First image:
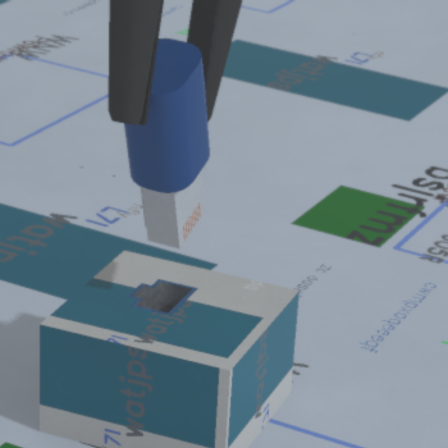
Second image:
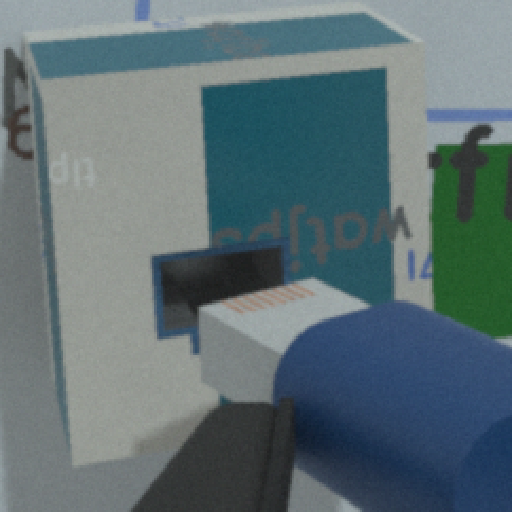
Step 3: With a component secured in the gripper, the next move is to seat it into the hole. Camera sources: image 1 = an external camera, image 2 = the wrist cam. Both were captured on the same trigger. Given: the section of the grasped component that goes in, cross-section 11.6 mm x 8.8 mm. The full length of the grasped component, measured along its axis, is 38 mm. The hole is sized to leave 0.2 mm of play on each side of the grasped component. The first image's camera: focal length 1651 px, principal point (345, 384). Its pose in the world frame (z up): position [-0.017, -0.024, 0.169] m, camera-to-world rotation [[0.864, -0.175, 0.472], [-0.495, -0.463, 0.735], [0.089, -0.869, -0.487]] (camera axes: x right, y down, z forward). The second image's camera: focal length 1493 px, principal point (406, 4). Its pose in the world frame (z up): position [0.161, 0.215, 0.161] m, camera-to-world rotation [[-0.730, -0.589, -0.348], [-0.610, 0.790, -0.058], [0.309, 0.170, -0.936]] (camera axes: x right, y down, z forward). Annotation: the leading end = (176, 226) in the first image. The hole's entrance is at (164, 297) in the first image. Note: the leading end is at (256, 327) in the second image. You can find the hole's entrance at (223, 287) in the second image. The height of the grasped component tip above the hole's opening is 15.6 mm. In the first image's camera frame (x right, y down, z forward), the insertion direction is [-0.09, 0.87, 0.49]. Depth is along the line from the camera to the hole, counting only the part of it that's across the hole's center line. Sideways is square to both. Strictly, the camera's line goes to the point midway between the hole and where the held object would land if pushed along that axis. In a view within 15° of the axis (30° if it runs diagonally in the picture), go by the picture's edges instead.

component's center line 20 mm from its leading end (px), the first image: (168, 144)
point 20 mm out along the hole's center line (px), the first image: (168, 203)
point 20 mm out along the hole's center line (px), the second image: (269, 369)
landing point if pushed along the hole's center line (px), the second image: (222, 268)
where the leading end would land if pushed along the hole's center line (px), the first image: (173, 299)
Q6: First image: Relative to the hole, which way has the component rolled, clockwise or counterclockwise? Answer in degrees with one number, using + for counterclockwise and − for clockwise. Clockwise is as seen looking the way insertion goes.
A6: -2
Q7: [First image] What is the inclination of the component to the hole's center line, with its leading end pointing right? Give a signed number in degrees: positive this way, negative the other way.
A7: 6
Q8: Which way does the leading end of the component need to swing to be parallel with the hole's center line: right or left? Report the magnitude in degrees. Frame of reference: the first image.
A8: left, 6 deg
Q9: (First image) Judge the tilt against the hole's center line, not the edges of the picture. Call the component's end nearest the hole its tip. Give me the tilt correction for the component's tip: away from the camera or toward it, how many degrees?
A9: Toward the camera, 18°
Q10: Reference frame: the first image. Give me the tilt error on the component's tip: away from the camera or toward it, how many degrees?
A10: Away from the camera, 18°
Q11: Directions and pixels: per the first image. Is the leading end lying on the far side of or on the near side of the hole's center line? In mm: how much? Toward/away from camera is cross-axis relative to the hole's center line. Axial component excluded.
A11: near side, 0.8 mm
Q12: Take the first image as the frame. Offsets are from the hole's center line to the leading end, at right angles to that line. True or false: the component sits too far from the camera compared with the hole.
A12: False
